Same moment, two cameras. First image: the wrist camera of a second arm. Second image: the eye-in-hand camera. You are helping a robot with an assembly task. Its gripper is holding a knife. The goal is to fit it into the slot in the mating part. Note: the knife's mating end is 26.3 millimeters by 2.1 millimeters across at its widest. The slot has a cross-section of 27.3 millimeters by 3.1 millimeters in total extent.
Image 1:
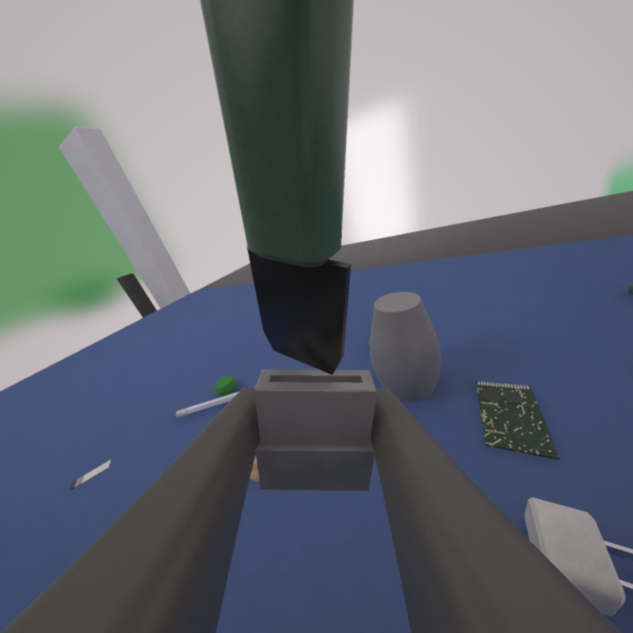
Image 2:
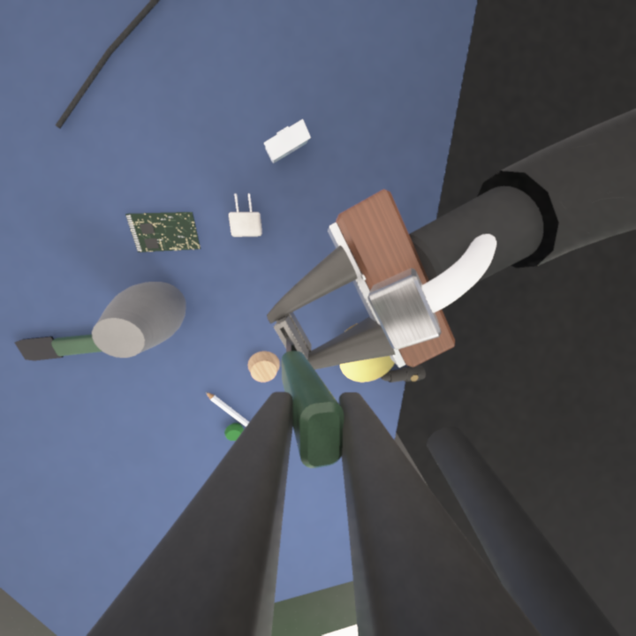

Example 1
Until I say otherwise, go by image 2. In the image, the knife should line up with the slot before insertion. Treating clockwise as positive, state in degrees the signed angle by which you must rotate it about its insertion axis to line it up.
-28.8°
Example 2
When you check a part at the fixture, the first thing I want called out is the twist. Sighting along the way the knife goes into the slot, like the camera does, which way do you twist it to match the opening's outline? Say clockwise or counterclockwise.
counterclockwise
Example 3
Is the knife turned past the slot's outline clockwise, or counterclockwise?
clockwise
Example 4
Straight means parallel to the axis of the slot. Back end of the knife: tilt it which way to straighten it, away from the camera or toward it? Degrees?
Away from the camera, 9.1°
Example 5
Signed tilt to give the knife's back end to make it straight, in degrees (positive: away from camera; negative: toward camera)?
+9.1°
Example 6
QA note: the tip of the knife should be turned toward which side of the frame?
Right
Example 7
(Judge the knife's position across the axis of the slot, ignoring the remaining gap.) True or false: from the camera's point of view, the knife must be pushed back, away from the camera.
False
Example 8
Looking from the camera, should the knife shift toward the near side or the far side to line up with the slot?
Near side
